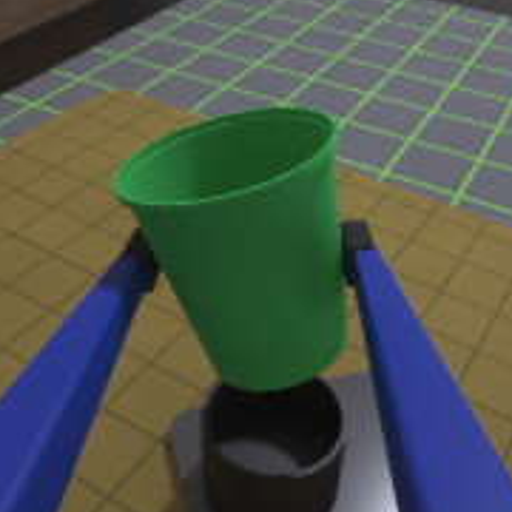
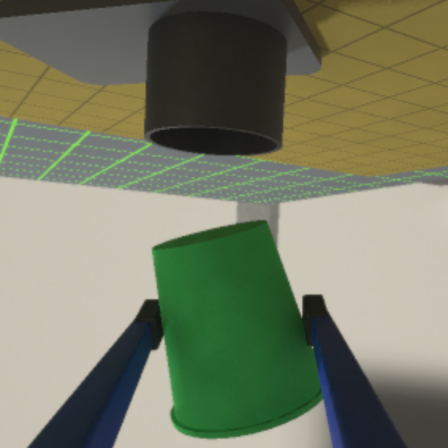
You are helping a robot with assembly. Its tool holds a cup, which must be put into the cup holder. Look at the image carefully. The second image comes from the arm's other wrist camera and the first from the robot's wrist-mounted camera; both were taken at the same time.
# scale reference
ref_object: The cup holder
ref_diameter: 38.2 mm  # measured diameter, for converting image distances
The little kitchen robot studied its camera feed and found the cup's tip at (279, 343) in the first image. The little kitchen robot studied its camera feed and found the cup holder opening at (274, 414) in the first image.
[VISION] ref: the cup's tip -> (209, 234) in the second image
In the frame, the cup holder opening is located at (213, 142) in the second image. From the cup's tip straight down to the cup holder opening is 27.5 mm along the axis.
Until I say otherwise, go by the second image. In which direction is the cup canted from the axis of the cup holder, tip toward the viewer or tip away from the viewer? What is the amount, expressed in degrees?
8° toward

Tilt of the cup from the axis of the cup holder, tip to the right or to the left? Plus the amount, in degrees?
17° left

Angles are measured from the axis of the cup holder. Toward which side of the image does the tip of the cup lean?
Left

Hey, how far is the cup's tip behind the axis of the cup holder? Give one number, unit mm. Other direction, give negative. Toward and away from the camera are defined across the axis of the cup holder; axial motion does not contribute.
+1.0

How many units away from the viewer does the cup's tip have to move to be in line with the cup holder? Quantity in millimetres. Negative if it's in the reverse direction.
-1.0
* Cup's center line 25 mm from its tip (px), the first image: (256, 261)
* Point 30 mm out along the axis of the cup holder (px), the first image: (279, 339)
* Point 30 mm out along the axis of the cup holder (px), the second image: (209, 242)
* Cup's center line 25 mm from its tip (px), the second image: (228, 311)
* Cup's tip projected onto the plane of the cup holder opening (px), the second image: (214, 143)
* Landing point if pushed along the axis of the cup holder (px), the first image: (275, 412)
